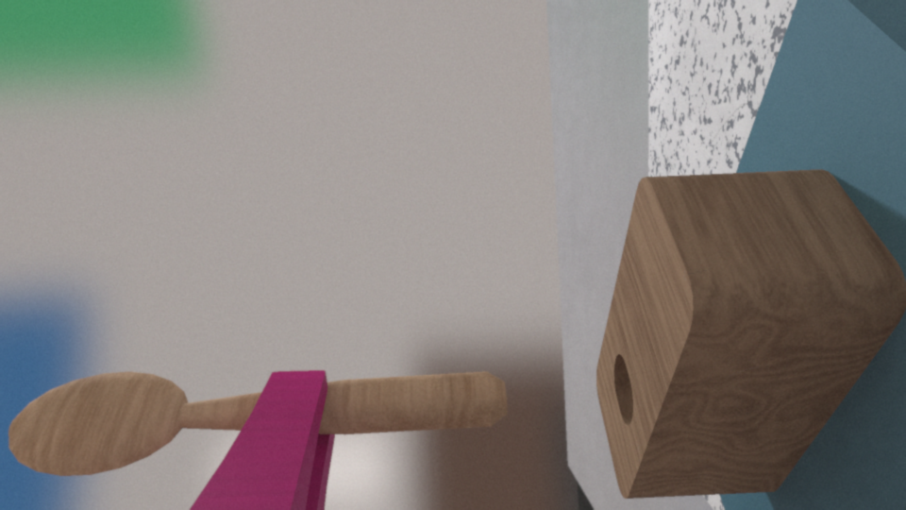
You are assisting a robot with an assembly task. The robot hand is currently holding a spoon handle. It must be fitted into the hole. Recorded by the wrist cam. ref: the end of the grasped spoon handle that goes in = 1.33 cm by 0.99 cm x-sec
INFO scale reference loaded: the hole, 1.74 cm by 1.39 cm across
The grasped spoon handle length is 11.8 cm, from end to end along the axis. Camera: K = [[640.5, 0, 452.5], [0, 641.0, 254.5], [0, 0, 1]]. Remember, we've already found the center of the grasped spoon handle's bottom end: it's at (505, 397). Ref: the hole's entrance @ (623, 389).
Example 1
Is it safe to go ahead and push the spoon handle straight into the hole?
Yes. It's lined up and straight, so guide it straight in.

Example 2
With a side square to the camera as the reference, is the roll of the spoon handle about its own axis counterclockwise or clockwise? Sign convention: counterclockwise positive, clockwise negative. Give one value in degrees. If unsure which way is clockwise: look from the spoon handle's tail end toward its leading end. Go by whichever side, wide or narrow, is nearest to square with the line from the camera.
32

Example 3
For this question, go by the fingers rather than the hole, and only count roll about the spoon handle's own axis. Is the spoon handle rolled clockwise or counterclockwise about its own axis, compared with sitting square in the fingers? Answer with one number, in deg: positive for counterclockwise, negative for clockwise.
-17
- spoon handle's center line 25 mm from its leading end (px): (401, 403)
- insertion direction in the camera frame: [1.00, -0.04, 0.01]
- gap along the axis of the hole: 28 mm
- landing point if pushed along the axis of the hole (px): (623, 392)
